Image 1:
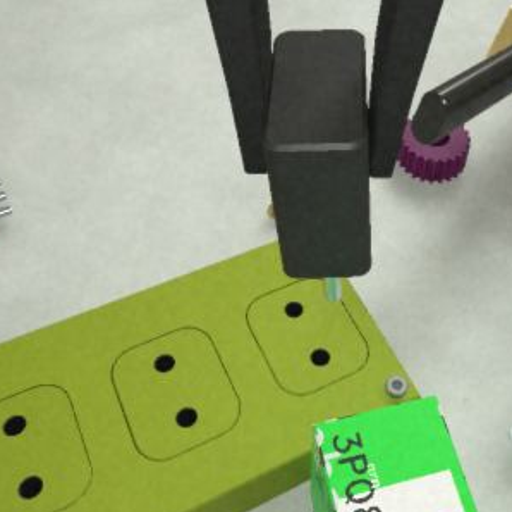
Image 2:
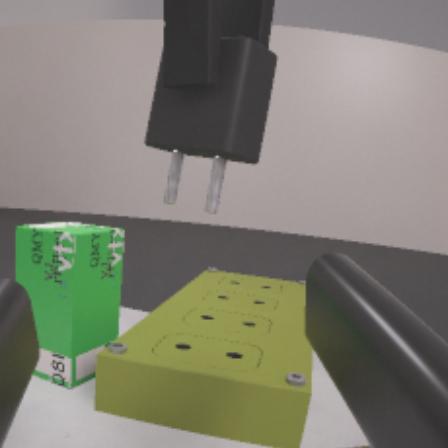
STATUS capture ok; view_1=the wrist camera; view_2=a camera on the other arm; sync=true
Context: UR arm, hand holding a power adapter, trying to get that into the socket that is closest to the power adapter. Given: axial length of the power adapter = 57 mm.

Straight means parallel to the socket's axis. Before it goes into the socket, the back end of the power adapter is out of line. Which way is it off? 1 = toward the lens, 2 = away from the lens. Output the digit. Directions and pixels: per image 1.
2
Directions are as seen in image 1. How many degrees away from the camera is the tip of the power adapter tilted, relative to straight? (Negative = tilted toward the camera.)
-3.7°
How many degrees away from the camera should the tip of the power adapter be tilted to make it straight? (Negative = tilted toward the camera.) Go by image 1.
3.7°
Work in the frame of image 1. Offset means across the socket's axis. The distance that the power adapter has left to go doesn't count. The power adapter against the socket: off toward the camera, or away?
toward the camera
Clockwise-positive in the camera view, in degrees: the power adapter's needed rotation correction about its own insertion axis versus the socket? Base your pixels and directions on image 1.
-27.5°
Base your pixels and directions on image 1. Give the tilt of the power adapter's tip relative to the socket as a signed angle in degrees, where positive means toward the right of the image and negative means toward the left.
+5.3°
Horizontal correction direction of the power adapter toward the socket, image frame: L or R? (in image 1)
L
